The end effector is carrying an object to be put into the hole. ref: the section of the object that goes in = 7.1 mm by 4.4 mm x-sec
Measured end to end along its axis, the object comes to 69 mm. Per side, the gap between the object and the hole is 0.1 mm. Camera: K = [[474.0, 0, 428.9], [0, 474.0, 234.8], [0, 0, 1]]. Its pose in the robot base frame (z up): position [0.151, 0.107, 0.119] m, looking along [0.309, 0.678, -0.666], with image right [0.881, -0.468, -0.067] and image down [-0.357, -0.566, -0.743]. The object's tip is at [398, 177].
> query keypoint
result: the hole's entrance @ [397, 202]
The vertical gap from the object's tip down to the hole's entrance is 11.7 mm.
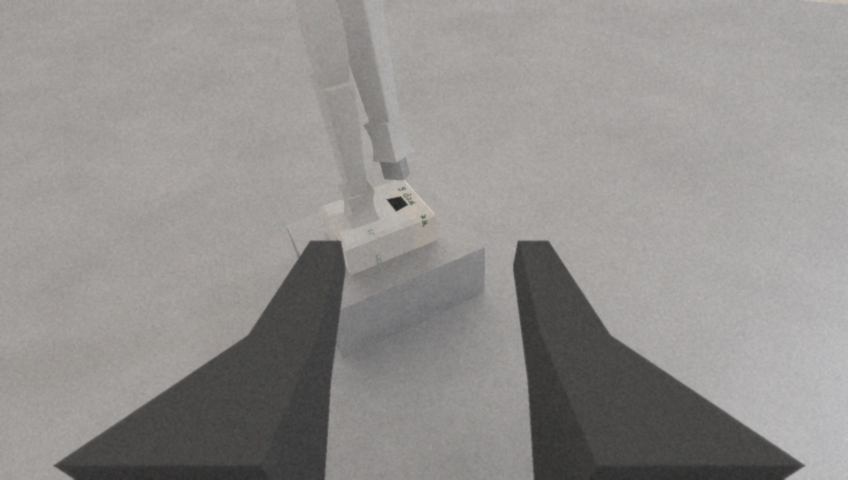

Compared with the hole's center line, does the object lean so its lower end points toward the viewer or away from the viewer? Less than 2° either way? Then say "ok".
Toward
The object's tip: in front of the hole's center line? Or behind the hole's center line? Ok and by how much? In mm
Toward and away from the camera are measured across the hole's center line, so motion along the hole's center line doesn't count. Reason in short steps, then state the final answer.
Lower end at [398, 177], hole at [397, 202]
Gap along the axis ≈ 11.7 mm
Pushed straight in, it lands at [402, 209]
Its miss has a component of 7.0 px toward the viewer
Scale that way ≈ 2.05 px/mm
Offset = 7.0 / 2.05 = 3.4 mm
Answer: 3.4 mm in front
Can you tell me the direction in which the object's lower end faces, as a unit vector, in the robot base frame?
[0.01, -0.27, -0.96]
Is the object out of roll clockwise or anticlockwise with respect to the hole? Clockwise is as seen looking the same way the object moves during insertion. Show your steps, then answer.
Across its lower end, its midline runs from [389, 176] to [408, 177]
Matched to the hole, that would run from [394, 174] to [403, 180]
So it's rolled about 30° anticlockwise
Answer: Anticlockwise
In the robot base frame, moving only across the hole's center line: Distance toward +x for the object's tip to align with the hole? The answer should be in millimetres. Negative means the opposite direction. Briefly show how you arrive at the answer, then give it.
Move to the right ≈ -1.2 mm, along [0.94, -0.35, 0.00]
Move away from the viewer ≈ 3.4 mm, along [0.35, 0.94, 0.00]
x: -1.2 × 0.94 + 3.4 × 0.35 = 0.1 mm
Answer: 0.1
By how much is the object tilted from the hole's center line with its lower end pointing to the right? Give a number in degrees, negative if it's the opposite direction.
6
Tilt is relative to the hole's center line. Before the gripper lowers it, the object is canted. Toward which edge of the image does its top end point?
Left
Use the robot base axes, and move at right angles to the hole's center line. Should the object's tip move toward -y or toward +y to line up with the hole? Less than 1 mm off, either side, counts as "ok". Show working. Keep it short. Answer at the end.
Move to the right ≈ -1.2 mm, along [0.94, -0.35, 0.00]
Move away from the viewer ≈ 3.4 mm, along [0.35, 0.94, 0.00]
y: -1.2 × -0.35 + 3.4 × 0.94 = 3.6 mm
Answer: +y
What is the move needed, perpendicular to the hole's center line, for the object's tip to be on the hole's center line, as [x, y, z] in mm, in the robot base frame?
[0.0, 3.6, 0.0]
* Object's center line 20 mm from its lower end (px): [381, 106]
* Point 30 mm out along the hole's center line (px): [385, 112]
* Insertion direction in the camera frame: [0.07, 0.74, 0.67]
